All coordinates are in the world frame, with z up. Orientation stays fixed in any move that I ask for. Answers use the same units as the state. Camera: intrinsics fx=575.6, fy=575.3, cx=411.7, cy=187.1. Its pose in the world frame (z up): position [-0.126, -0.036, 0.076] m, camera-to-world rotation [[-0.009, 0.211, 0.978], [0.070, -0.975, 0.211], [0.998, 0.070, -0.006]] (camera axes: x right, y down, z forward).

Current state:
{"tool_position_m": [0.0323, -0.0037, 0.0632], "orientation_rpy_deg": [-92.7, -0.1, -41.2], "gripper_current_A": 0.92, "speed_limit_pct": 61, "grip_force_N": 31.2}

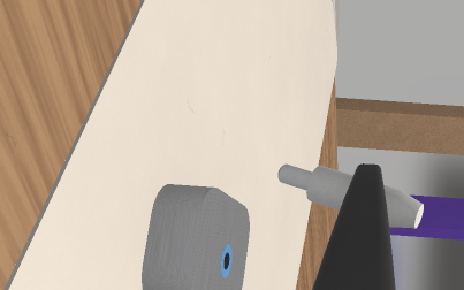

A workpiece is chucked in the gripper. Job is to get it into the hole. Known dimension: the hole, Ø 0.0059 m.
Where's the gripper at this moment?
[0.0323, -0.0037, 0.0632]
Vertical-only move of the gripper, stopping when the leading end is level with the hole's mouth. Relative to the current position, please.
[0.0000, 0.0000, -0.0234]
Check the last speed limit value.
61%
